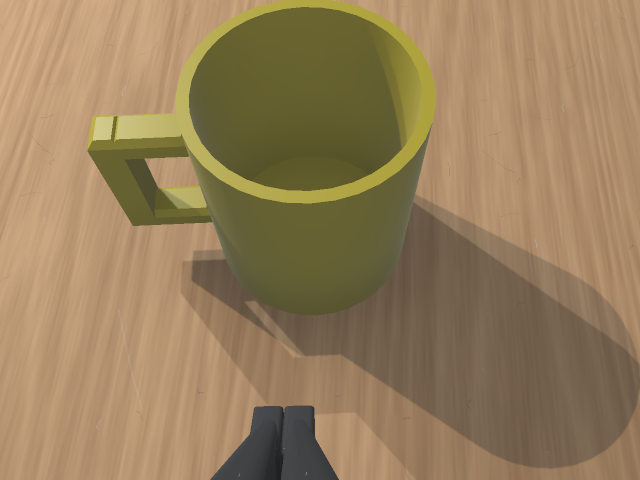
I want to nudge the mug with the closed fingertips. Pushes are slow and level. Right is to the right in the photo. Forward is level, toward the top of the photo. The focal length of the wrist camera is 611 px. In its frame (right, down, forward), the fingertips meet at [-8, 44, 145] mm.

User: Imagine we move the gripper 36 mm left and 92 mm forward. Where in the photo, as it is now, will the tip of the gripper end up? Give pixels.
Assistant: [174, 117]

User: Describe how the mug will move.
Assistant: It slides, and turns clockwise by about 20° (seen from above).
